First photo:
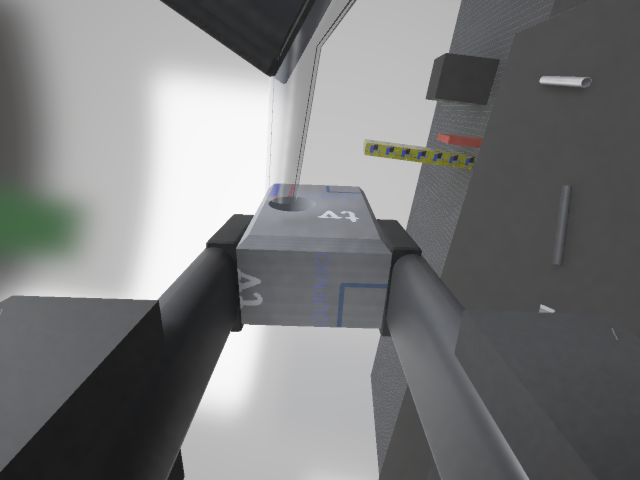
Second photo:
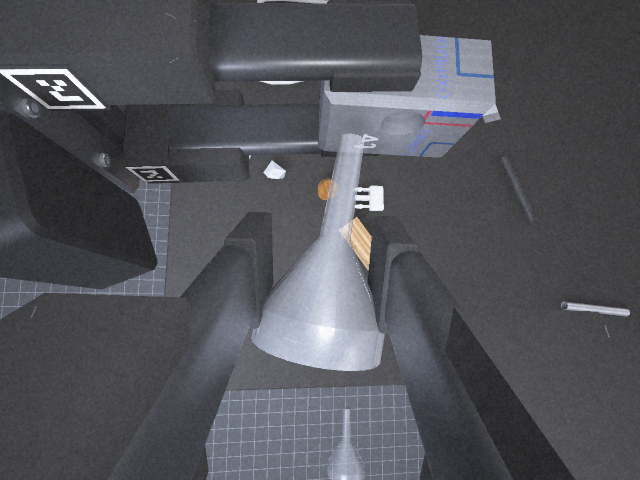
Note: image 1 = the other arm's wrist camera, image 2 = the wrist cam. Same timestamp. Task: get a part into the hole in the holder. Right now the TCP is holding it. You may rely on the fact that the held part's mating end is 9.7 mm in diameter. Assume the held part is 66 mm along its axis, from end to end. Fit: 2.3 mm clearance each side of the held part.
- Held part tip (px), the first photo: (280, 196)
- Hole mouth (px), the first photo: (292, 203)
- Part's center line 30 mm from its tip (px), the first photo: (295, 56)
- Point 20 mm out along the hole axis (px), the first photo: (292, 134)
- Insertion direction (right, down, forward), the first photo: [-0.04, 0.91, 0.41]
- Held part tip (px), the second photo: (352, 138)
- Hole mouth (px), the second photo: (402, 123)
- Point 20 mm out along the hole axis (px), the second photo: (403, 181)
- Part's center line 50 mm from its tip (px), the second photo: (324, 295)
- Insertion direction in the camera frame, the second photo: [0.03, -0.98, 0.19]
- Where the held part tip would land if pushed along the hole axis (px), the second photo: (352, 118)
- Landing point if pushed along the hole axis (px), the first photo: (281, 223)
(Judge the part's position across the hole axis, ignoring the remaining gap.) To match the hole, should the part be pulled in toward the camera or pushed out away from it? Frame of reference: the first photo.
Pushed out
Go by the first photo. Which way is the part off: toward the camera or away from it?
Toward the camera, 16.6 mm.
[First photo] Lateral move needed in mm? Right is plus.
3.0 mm
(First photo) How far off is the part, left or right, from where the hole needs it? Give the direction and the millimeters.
3.0 mm left
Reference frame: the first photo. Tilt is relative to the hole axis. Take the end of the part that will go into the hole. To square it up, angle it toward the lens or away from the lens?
Toward the lens
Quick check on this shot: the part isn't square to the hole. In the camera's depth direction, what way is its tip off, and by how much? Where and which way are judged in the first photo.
Away from the camera, 8°
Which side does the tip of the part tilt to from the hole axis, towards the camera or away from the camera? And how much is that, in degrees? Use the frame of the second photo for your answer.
Towards, 5 degrees
